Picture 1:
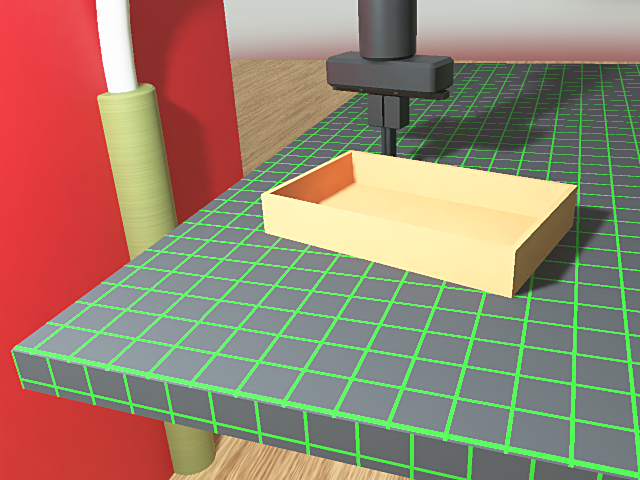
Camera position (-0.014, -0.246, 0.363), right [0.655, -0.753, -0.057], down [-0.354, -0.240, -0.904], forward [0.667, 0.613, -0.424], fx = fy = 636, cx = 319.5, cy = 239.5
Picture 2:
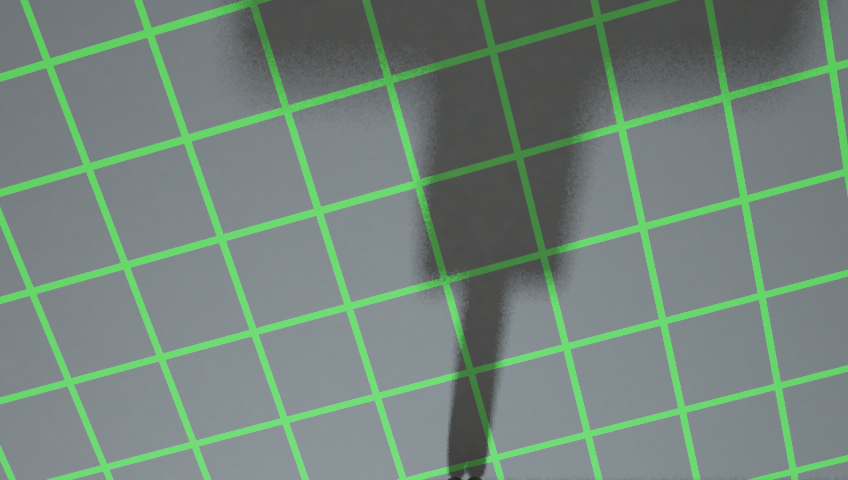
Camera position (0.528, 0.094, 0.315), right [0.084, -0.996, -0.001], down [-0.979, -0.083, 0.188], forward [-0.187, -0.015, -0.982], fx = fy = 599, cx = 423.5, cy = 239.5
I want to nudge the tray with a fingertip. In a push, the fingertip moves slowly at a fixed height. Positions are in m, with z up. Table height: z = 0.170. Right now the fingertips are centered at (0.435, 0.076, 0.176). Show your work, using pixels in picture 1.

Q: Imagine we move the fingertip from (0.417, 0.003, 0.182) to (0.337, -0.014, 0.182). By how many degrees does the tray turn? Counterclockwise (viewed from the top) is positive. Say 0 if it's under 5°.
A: Center of mass: (415, 217)
Path: (450, 179) to (412, 216)
The line of the push goes through the center of mass.
That leaves almost no lever to turn it.
Answer: 0
